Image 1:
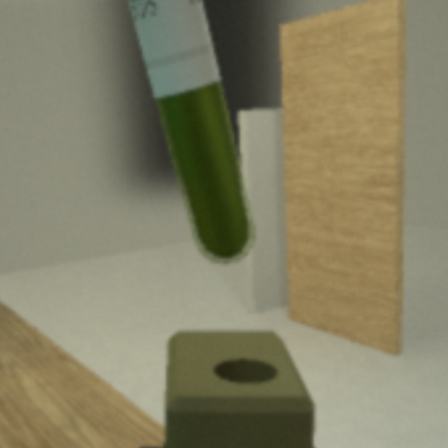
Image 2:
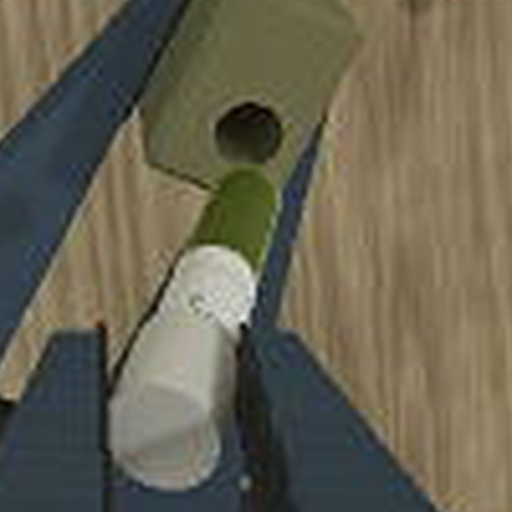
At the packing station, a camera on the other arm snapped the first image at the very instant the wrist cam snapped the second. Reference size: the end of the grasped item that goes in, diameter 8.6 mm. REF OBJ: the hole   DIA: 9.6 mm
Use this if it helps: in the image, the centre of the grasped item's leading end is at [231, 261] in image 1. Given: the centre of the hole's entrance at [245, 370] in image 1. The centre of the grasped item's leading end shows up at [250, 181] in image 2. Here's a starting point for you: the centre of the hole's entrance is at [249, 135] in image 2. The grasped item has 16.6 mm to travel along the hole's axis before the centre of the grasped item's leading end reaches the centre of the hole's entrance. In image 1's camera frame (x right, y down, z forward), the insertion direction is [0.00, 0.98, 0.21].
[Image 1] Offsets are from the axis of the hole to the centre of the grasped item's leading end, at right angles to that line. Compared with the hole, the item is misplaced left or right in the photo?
Left
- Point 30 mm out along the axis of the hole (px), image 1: [250, 166]
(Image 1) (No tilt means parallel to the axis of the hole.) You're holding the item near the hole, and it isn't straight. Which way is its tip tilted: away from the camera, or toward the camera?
away
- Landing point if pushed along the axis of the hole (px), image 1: [229, 370]
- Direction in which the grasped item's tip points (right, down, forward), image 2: [0.27, -0.29, 0.92]
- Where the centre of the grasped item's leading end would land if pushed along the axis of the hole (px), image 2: [233, 128]
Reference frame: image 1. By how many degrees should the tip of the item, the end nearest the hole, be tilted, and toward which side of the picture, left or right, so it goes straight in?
14° to the left
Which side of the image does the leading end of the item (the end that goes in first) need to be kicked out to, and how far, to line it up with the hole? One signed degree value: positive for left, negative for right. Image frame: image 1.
14°
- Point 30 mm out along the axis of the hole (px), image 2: [286, 241]
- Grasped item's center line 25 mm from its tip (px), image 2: [214, 285]
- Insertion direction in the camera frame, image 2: [-0.02, -0.29, 0.96]
